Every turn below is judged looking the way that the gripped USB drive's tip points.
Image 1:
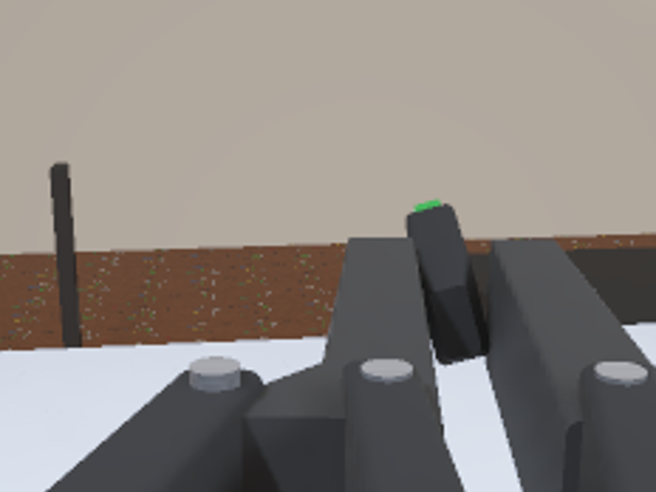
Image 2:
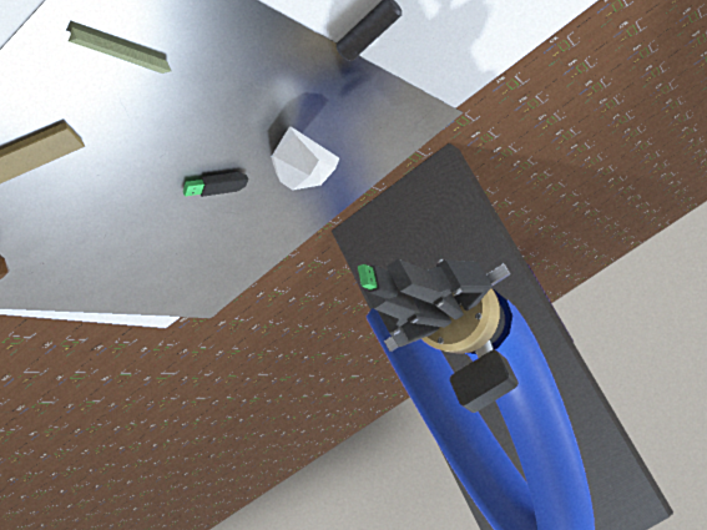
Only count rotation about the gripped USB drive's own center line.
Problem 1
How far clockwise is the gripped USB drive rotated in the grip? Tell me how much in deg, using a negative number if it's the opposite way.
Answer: -16

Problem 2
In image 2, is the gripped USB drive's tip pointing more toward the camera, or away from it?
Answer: Toward

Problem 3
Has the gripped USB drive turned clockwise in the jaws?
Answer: No
